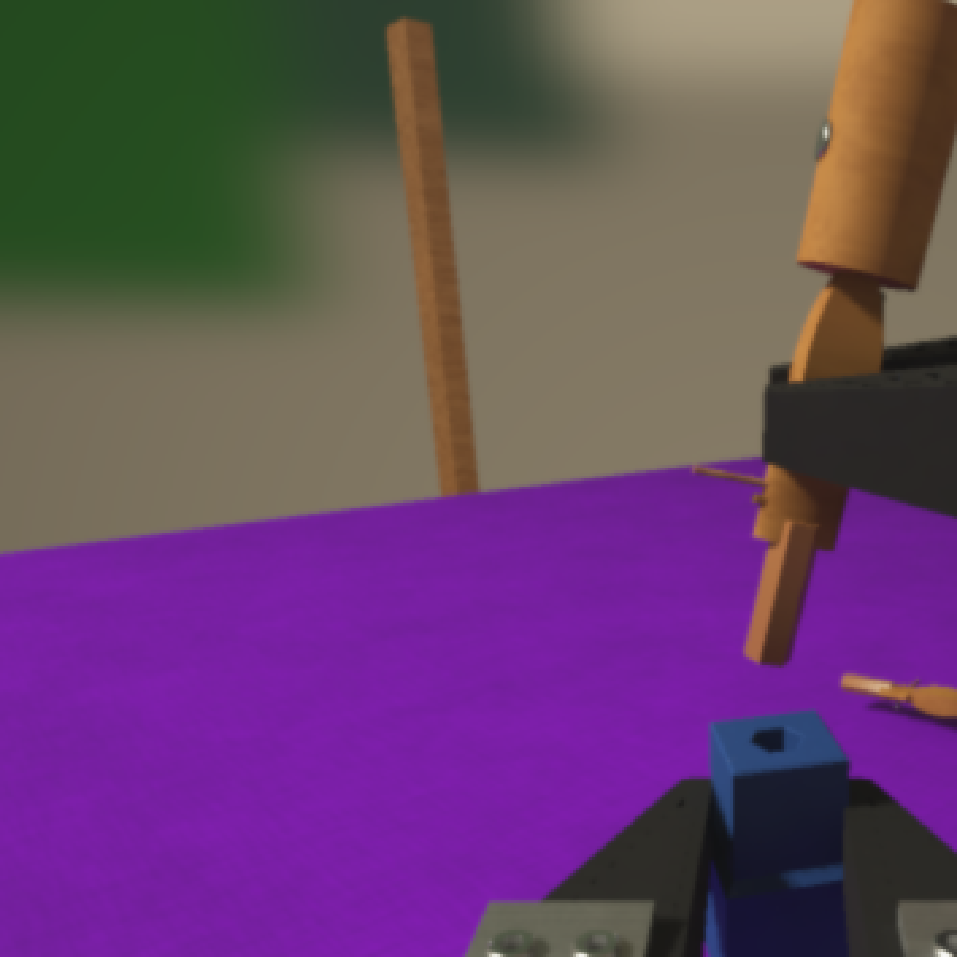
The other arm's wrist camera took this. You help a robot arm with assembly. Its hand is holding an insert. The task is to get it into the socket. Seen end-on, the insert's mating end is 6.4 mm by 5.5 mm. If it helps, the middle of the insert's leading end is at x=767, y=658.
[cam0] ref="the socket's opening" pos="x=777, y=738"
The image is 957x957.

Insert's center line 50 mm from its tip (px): x=860, y=258
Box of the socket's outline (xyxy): [751, 726, 802, 751]
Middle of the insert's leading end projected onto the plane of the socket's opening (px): x=766, y=741
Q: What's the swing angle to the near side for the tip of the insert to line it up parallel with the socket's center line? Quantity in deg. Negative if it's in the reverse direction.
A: -7
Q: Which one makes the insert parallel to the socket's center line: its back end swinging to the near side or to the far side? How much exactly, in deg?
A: Near side, 7 degrees
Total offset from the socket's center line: 1.6 mm
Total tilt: 14 degrees
